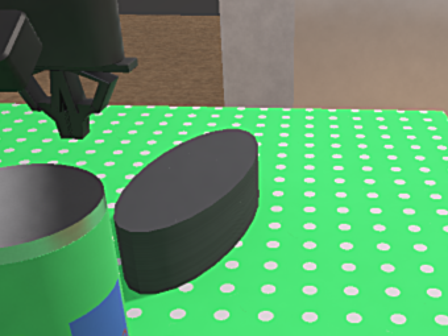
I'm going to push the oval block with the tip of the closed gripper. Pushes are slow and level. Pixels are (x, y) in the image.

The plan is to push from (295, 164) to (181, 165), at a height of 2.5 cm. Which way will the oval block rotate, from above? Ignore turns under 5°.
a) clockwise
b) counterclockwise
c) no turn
b

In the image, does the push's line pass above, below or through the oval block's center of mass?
Above it

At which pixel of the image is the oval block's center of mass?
(196, 199)

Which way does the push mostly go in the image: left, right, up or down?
left
